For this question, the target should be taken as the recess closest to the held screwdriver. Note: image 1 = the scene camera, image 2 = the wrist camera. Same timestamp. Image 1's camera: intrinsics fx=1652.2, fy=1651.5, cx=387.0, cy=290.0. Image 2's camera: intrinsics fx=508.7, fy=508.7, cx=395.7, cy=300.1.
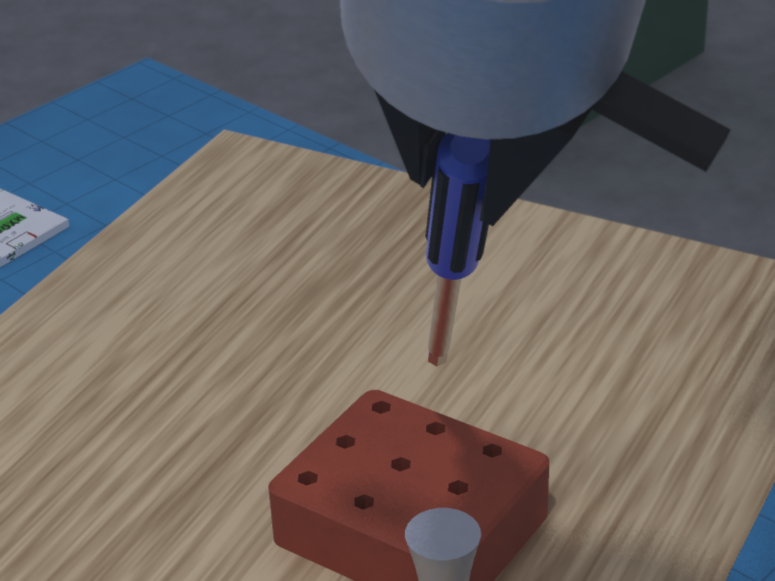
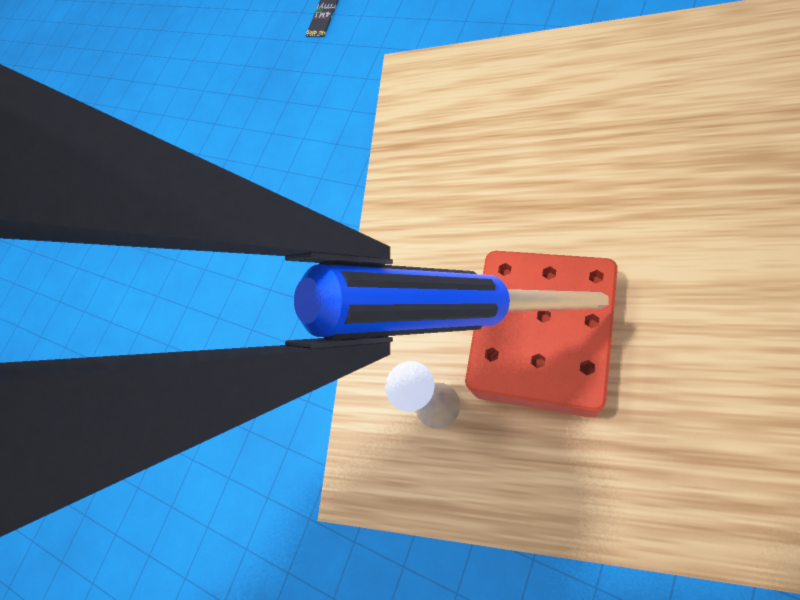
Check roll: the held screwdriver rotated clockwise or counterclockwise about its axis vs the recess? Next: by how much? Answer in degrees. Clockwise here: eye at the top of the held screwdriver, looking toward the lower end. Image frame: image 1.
1.5° counterclockwise
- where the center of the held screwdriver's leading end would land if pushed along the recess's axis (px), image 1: [438, 425]
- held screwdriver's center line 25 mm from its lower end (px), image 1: [441, 330]
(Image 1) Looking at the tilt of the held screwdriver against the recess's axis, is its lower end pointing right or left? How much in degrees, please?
3.5° left
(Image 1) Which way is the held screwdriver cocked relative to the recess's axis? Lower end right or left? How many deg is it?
3.5° left
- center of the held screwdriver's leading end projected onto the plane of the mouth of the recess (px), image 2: [596, 321]
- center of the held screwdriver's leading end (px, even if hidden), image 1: [437, 357]
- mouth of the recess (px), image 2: [592, 320]
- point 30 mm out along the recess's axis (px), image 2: [596, 300]
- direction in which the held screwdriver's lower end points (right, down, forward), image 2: [0.70, 0.00, 0.71]
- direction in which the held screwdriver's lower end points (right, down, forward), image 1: [-0.03, 0.39, 0.92]
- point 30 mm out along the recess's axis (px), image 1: [434, 359]
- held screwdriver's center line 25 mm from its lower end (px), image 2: [574, 300]
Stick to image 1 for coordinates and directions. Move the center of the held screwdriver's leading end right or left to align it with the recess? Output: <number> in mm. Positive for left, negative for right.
1.0
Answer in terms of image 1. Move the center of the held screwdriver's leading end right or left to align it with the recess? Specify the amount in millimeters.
1.0 mm left
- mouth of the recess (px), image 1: [435, 428]
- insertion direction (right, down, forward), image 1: [0.04, 0.82, 0.57]
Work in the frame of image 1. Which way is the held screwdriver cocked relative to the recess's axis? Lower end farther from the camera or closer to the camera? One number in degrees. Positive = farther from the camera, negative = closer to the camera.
32.5
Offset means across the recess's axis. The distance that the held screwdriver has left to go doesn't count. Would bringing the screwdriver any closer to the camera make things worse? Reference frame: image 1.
No
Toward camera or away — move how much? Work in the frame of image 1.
1.7 mm toward the camera.
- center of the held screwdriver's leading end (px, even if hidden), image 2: [601, 300]
